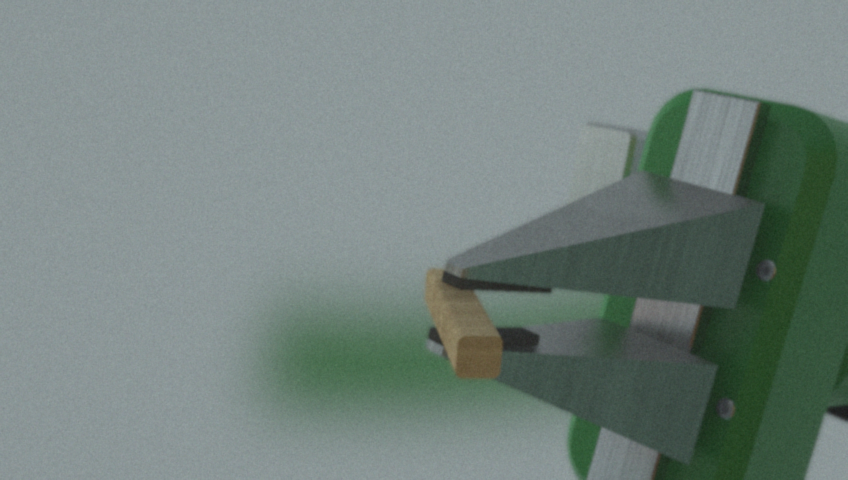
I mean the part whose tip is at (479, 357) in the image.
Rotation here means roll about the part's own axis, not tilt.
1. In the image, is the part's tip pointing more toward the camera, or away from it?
Toward
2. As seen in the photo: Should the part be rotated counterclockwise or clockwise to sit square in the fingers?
Clockwise
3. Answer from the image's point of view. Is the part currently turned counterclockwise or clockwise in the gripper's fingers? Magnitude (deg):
Counterclockwise, 11°
